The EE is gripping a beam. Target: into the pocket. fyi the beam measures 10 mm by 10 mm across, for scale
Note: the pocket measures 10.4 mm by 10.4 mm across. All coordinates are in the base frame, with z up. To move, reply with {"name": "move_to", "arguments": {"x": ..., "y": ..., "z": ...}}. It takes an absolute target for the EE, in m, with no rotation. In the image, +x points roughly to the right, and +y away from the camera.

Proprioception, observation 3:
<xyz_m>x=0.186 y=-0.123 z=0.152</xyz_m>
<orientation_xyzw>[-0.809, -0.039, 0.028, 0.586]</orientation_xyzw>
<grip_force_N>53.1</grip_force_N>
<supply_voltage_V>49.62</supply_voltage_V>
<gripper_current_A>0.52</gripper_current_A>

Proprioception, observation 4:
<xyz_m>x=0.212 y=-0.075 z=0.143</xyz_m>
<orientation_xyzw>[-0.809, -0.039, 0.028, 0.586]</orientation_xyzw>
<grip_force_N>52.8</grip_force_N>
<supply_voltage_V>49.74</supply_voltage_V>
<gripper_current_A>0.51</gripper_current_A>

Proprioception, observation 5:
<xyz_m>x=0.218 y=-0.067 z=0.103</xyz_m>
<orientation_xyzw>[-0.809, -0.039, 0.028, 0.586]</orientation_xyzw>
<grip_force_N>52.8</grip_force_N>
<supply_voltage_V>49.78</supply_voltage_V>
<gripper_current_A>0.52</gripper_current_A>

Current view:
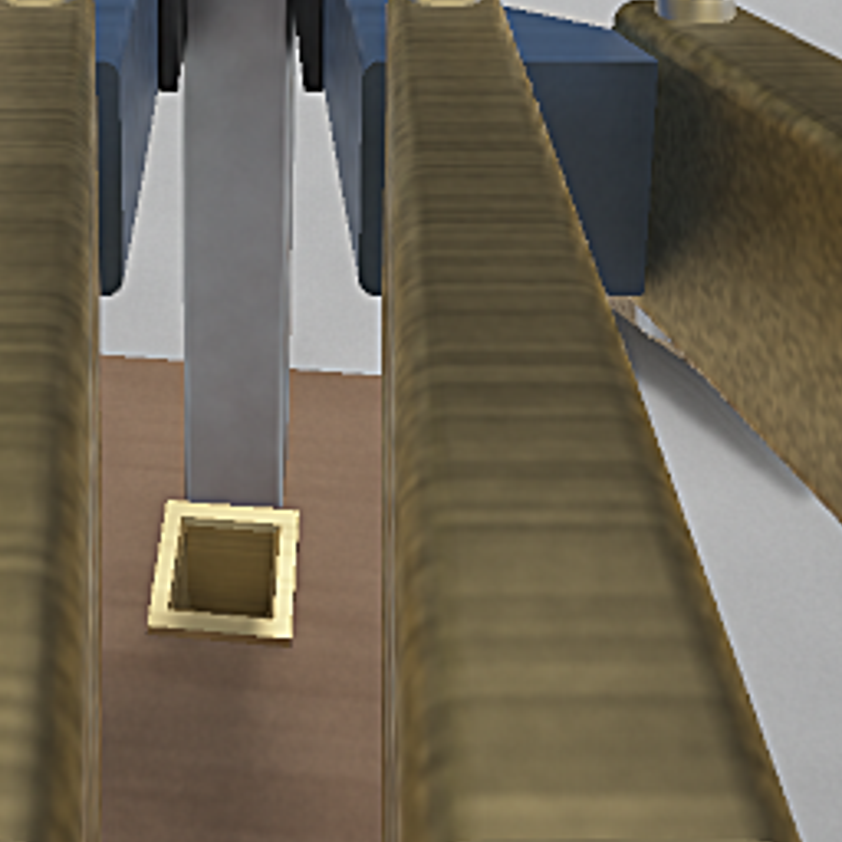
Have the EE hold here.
{"name": "move_to", "arguments": {"x": 0.218, "y": -0.067, "z": 0.103}}
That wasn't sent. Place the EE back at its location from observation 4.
{"name": "move_to", "arguments": {"x": 0.212, "y": -0.075, "z": 0.143}}
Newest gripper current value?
0.52 A
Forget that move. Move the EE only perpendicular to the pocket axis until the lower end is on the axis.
{"name": "move_to", "arguments": {"x": 0.216, "y": -0.065, "z": 0.103}}
